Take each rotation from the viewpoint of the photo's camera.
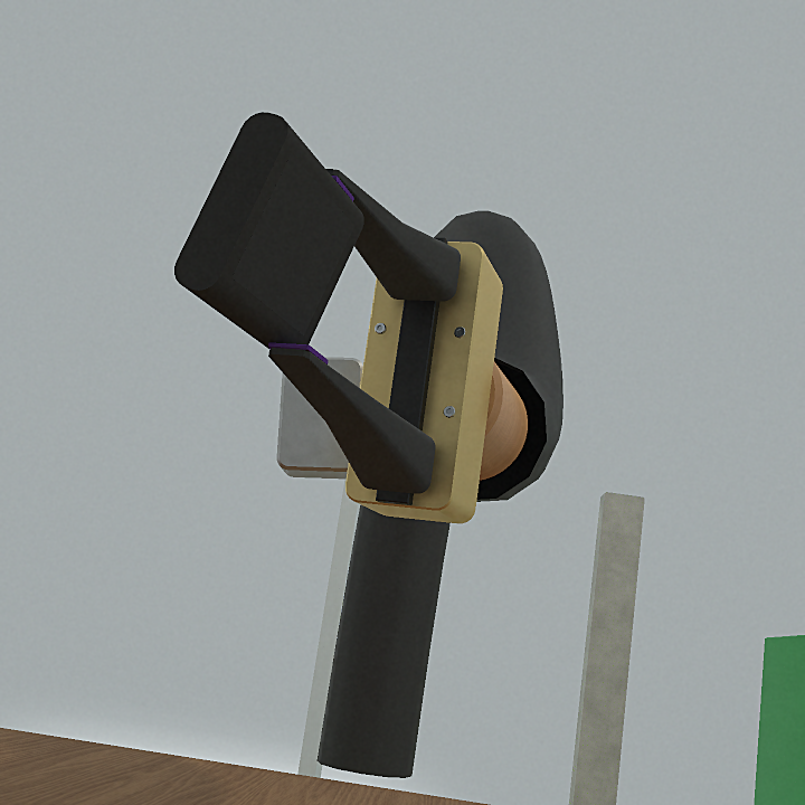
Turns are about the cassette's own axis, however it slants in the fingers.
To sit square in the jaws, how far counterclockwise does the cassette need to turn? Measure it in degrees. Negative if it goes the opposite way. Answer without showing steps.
16
